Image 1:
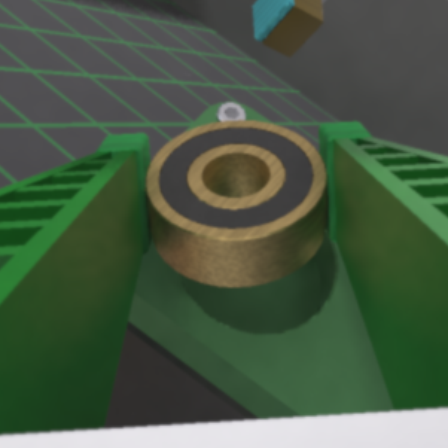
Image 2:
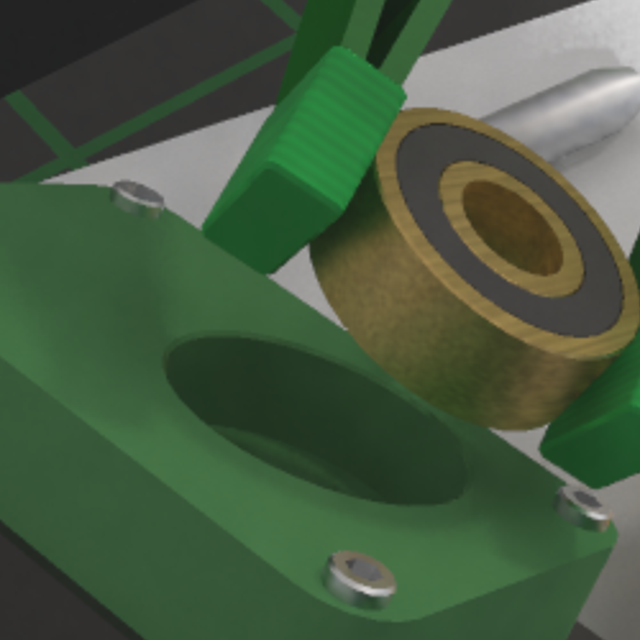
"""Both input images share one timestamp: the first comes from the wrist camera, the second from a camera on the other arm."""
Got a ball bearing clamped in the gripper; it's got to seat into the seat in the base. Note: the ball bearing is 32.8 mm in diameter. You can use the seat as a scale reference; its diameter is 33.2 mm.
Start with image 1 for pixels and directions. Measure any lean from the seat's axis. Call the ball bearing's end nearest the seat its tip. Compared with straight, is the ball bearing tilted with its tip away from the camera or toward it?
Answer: It's tilted with its tip toward the camera.
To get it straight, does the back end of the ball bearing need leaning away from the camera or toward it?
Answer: Toward the camera
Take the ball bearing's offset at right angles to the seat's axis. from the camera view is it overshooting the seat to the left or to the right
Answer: to the left
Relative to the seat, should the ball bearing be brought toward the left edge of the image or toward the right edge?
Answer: It should be brought toward the right edge.
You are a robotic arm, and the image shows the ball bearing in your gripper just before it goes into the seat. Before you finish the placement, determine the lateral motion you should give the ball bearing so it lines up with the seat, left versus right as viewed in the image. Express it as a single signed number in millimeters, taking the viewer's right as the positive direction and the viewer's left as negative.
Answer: +6.0 mm
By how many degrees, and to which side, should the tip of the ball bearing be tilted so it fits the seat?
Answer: 18° to the left
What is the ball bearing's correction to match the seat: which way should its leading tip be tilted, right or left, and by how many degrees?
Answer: Left, 18 degrees
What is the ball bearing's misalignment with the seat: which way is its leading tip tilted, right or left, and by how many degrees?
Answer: Right, 18 degrees
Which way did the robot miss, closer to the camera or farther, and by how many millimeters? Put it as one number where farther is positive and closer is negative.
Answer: -3.7 mm
